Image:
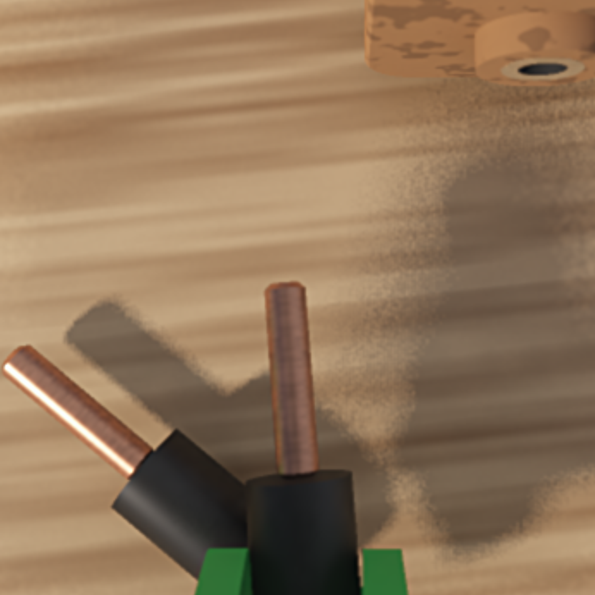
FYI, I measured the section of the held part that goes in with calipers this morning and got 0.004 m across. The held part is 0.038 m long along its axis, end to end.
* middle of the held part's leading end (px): (284, 282)
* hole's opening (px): (542, 69)
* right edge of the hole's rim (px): (568, 68)
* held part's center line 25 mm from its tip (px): (304, 556)
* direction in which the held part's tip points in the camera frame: [-0.08, -0.98, 0.16]
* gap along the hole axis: 19.9 mm
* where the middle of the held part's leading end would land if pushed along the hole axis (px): (286, 80)
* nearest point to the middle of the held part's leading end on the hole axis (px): (549, 280)

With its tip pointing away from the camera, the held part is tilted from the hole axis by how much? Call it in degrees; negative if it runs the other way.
0

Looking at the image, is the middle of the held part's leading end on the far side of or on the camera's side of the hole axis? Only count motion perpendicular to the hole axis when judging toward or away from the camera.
far side

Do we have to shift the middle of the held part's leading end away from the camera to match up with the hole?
no

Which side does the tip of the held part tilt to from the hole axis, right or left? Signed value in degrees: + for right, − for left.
-5

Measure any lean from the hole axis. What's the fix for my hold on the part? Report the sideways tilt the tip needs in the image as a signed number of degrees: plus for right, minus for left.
5°
